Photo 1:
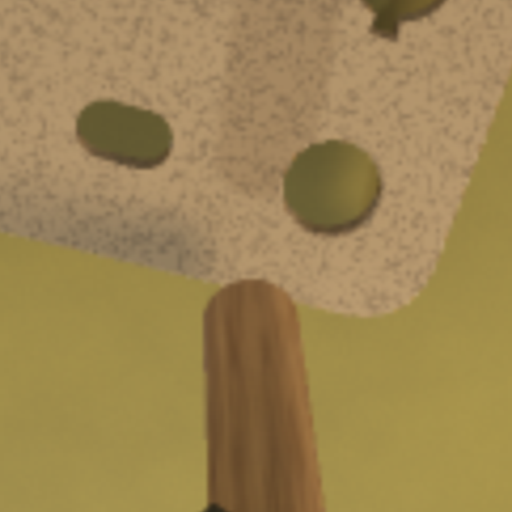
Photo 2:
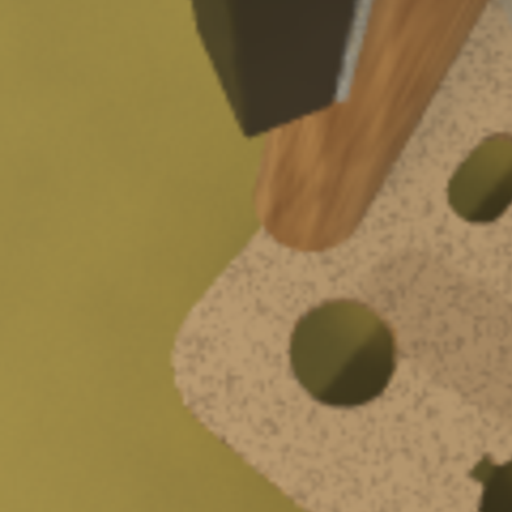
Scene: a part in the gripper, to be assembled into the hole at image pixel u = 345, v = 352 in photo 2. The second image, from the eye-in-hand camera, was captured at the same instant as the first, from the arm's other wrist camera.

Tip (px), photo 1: (250, 322)
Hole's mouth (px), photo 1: (332, 189)
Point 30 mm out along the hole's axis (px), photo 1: (352, 290)
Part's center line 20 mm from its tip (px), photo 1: (257, 400)
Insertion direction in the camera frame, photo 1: [-0.07, -0.65, 0.75]
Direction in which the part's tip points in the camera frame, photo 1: [-0.07, -0.65, 0.75]
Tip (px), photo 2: (310, 196)
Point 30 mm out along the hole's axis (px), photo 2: (379, 312)
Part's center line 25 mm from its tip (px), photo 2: (335, 133)
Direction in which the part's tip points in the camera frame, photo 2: [-0.02, 0.10, 0.99]
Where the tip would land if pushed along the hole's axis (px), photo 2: (298, 228)
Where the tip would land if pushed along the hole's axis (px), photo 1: (246, 268)
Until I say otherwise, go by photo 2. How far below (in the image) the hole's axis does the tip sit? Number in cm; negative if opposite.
-1.6
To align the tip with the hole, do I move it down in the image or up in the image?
Down
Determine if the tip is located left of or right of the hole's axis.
Left
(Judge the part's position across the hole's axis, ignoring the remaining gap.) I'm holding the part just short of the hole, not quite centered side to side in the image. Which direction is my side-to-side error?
Leftward.
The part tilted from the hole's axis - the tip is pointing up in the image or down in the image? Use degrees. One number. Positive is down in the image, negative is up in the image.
0.0
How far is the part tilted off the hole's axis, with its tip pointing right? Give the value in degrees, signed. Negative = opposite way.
0.0
